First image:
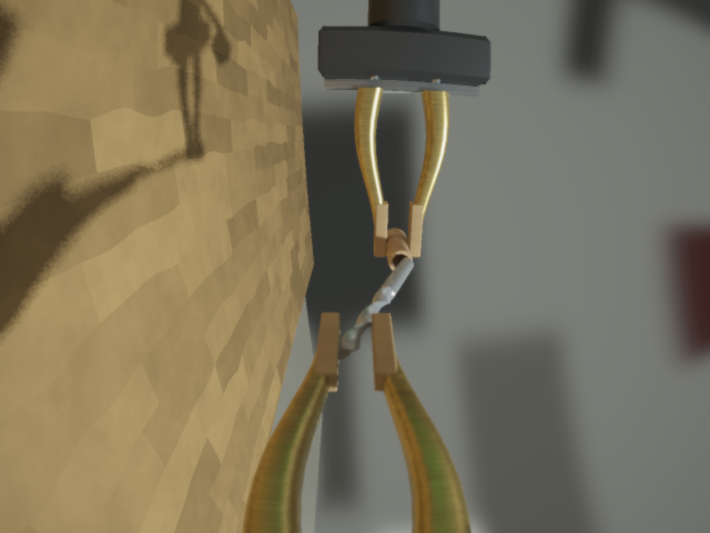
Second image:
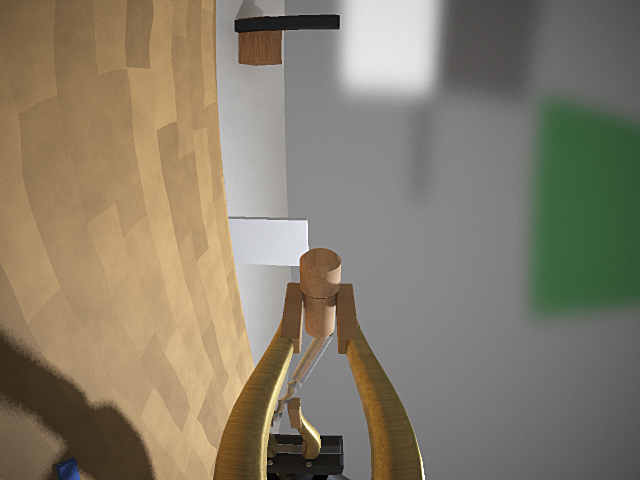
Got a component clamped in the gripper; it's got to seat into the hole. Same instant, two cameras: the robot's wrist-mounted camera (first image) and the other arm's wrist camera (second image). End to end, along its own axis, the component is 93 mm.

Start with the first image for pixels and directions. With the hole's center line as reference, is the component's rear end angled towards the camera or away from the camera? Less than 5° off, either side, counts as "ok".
towards

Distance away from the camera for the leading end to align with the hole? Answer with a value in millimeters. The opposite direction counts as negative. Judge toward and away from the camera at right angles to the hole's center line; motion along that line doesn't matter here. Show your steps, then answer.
The first image: leading end at (407, 263), hole at (400, 262)
The second image: leading end at (326, 331), hole at (319, 327)
Let g be the gap along the axis, d the offset away from the first image's camera, and s the offset to the right in the first image
s ≈ 3.4 mm
In the first image it looks 1.9 mm out along the axis: 0.4 g + 0.92 d - 0.02 s = 1.9
In the second image it looks 1.6 mm out along the axis: 0.7 g - 0.67 d + 0.23 s = 1.6
Solving: g = 2.3 mm, d = 1.2 mm
So: -1.2

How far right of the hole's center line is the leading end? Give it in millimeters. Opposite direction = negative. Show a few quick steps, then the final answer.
Leading end at (407, 263), hole at (400, 262)
Gap along the axis ≈ 2.3 mm
Pushed straight in, it lands at (406, 262)
Its miss has a component of 5.8 px right
Scale that way ≈ 1.72 px/mm
Offset = 5.8 / 1.72 = 3.4 mm
So: 3.4

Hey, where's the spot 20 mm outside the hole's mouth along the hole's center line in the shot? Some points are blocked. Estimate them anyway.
(404, 276)

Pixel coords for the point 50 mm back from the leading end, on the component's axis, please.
(380, 301)

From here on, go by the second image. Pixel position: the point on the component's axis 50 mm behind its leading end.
(294, 385)

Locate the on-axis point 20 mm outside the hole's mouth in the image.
(319, 354)

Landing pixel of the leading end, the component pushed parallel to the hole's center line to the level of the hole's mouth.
(327, 328)
